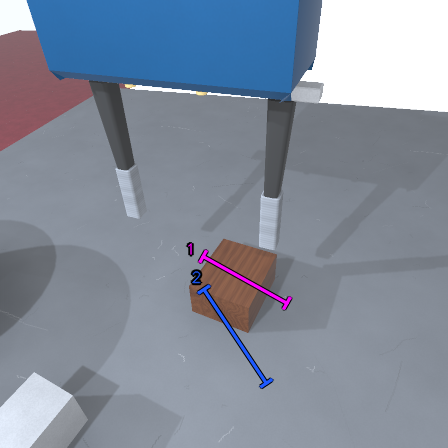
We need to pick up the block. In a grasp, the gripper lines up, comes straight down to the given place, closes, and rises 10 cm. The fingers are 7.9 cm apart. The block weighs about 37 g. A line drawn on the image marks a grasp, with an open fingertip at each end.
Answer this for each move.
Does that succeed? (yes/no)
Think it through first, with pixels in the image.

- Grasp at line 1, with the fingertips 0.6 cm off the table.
Open fingertips: [203, 256] and [286, 303]
Way in: clear.
The fingers overlap it by 2.1 cm from their tips.
Width at the pads: 4.5 cm
Once gripped, the pads press on it about 10° from head-on.
Weight: about 37 g
Center of mass: [235, 282], 1.2 cm horizontally from the middle of where it's gripped
The pads can hold that.
Answer: yes
